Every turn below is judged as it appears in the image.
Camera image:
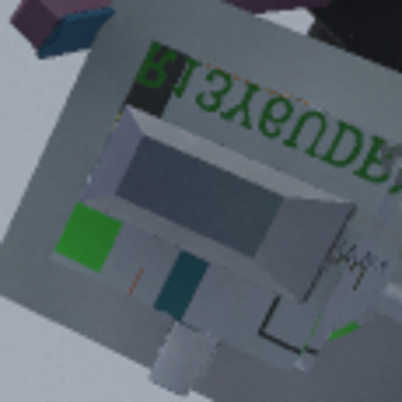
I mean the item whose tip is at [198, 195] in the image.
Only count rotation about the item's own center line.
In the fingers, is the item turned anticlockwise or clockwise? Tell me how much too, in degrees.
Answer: Anticlockwise, 20°
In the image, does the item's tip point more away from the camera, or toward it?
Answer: Toward
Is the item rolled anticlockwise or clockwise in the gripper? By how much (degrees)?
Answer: Anticlockwise, 20°
